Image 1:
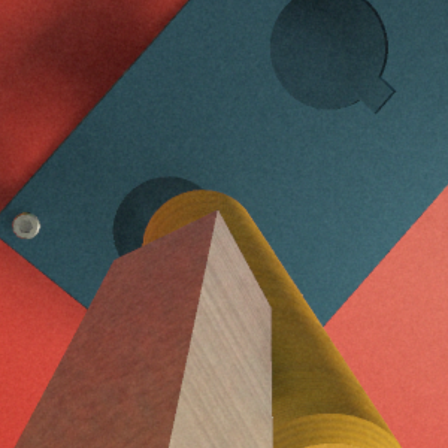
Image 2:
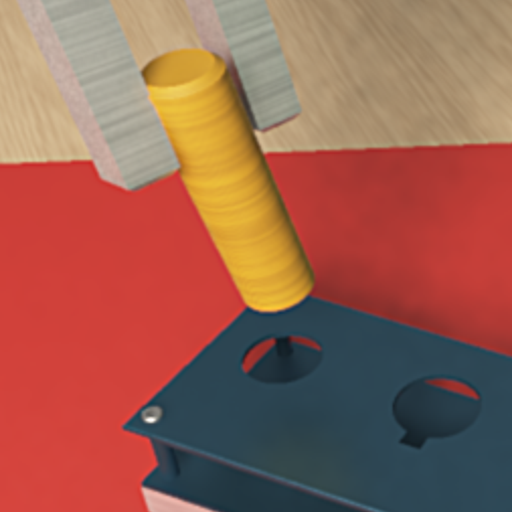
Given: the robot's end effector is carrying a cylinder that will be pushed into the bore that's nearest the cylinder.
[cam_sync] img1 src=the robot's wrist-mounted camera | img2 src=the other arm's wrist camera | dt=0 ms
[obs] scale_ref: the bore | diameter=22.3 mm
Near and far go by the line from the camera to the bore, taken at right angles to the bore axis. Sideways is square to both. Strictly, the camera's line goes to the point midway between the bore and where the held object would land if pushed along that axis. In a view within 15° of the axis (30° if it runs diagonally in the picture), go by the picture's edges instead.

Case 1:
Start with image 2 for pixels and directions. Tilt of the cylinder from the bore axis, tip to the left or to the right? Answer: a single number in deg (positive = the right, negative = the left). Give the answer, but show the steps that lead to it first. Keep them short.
Tip at (281, 289)
50 mm back along its center line: (213, 144)
If it were straight, that would be at (254, 130)
The difference has a component of 42.9 px to the left
At about 4.54 px/mm, that's 42.9 / 4.54 = 9.4 mm
Its tail end leans asin(9.4 / 50) = 11° that way, so its tip points to the right
Answer: 11
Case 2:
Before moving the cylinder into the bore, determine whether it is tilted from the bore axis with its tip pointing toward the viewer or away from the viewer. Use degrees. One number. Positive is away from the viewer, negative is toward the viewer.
3
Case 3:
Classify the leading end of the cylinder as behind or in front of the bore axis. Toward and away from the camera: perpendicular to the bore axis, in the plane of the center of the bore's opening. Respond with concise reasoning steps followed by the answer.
Tip at (281, 289), bore at (283, 356)
Gap along the axis ≈ 27.9 mm
Pushed straight in, it lands at (293, 362)
Its miss has a component of 7.7 px toward the viewer
Scale that way ≈ 2.31 px/mm
Offset = 7.7 / 2.31 = 3.3 mm
Answer: in front
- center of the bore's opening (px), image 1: (168, 231)
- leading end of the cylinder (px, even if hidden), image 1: (198, 241)
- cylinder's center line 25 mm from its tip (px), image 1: (224, 302)
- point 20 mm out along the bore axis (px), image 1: (175, 247)
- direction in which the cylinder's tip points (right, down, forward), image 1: [-0.20, -0.31, 0.93]
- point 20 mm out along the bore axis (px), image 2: (274, 305)
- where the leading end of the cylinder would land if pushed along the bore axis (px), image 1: (185, 219)
